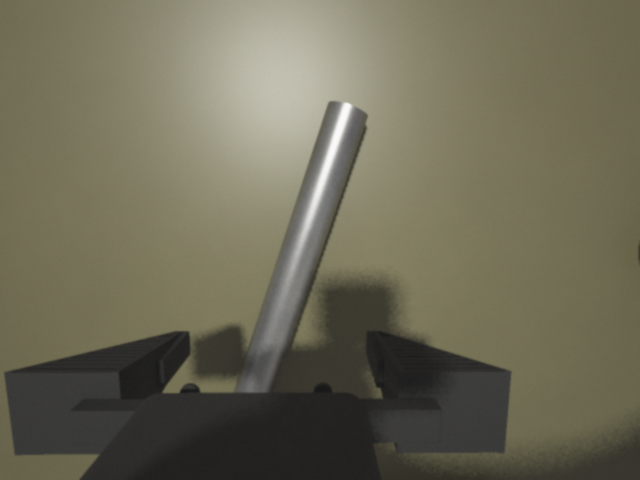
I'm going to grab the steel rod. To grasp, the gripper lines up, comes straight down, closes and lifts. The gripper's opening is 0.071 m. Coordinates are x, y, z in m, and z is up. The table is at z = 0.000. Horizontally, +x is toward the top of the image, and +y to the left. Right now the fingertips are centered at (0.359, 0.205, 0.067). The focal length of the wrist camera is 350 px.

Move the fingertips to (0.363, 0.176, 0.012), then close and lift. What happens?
A finger hits the steel rod on the way in.
